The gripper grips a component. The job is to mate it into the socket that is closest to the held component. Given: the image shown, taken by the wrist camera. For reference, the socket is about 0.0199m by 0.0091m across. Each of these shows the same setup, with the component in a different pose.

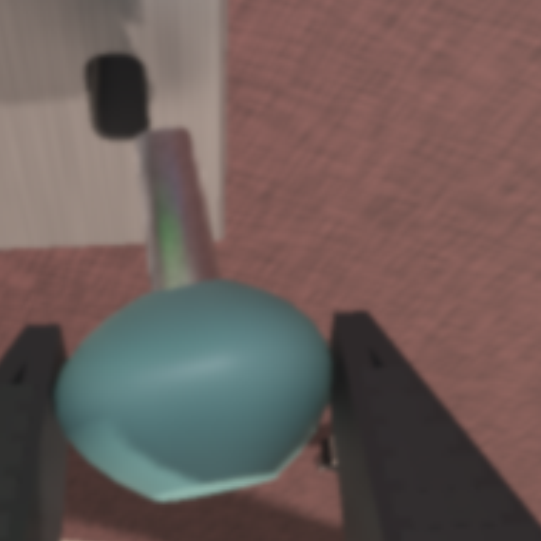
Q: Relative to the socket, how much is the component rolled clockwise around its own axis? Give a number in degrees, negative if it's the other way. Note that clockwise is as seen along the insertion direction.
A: -9

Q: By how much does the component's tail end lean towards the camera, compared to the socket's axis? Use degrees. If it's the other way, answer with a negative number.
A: -17

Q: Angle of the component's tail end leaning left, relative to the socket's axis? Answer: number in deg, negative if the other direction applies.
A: -9

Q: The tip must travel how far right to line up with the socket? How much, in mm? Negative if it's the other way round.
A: -8.7

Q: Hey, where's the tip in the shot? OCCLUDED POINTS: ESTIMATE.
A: (168, 152)

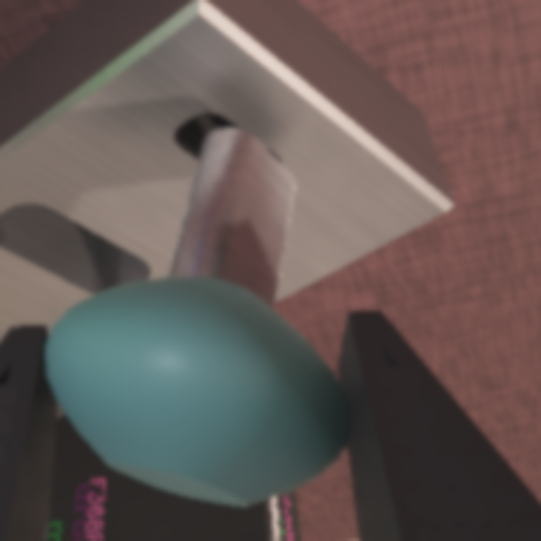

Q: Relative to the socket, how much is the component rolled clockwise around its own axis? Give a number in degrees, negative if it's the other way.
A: 11

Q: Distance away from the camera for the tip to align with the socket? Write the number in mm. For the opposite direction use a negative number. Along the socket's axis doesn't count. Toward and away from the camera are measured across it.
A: 3.8

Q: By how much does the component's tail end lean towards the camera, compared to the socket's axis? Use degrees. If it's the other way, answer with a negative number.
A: -13

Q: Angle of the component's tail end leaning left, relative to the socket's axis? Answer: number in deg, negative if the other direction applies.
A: 17

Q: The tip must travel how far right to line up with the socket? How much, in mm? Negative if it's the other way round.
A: -3.8

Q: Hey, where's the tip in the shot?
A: (252, 158)

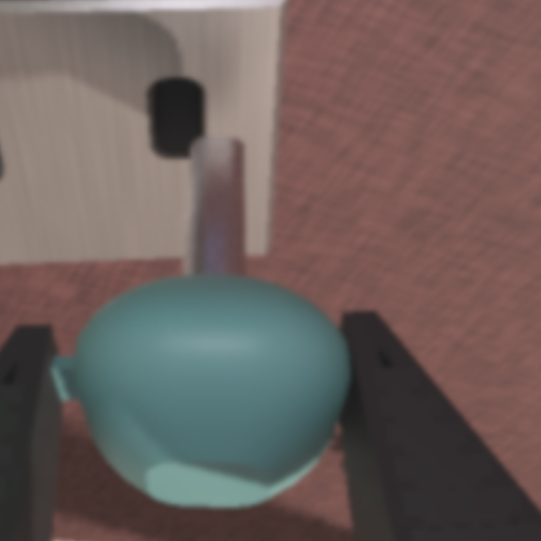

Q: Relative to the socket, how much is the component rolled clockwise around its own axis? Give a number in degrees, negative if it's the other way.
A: 0

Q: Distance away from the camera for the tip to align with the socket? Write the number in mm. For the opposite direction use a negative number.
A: 1.2

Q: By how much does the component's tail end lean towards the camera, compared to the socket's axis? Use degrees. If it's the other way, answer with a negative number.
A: -6

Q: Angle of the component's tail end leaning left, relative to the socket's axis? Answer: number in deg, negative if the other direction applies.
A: 4

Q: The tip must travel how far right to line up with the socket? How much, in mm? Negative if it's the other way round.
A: -6.9

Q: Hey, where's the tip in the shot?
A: (218, 168)

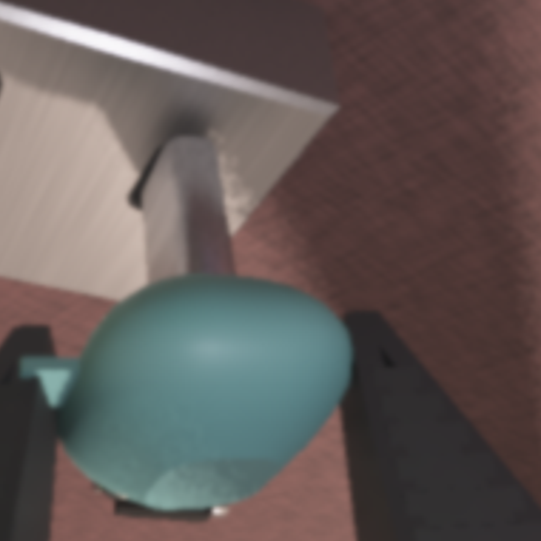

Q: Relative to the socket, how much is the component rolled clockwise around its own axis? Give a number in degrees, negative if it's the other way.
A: -6

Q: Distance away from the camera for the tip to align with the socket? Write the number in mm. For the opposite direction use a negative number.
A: 6.0

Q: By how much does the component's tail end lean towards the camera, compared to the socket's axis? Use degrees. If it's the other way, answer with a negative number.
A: -2

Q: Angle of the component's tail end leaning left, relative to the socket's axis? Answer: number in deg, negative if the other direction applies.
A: -6

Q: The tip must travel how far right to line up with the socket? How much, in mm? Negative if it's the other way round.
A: -1.5

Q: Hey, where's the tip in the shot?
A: (178, 171)
